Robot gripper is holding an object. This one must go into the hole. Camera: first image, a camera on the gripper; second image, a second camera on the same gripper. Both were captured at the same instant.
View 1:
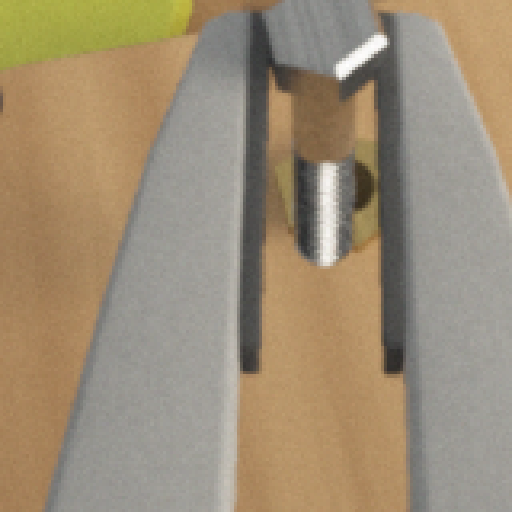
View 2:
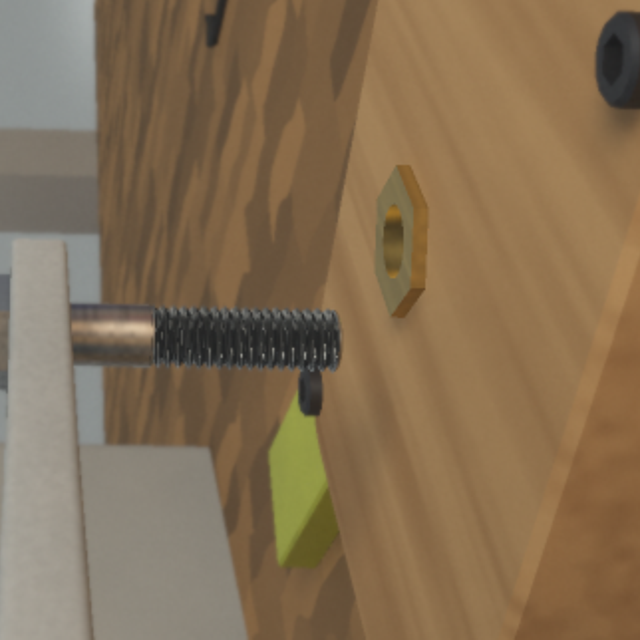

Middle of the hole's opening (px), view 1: (341, 185)
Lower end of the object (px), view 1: (323, 240)
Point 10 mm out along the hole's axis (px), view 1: (342, 130)
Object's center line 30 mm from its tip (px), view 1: (324, 51)
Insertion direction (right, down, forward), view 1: [0.00, 0.70, 0.72]
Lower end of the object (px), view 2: (335, 340)
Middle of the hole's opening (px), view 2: (393, 241)
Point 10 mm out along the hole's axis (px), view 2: (291, 238)
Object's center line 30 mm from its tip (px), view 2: (14, 332)
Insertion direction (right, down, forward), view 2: [1.00, 0.03, 0.02]
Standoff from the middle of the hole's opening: 6.8 mm
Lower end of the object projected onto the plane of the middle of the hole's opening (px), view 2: (408, 342)
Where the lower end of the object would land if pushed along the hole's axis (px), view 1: (323, 276)
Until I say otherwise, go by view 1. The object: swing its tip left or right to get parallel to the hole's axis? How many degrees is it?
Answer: 0 degrees
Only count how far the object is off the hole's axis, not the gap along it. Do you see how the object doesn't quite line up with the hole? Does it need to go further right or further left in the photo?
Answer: It needs to go further right.
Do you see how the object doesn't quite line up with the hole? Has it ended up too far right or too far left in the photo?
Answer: It's ended up too far left.
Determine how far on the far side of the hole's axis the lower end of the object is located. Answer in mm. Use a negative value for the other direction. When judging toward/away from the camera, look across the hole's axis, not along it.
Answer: -10.9
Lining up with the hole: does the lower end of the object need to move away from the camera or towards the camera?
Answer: Away
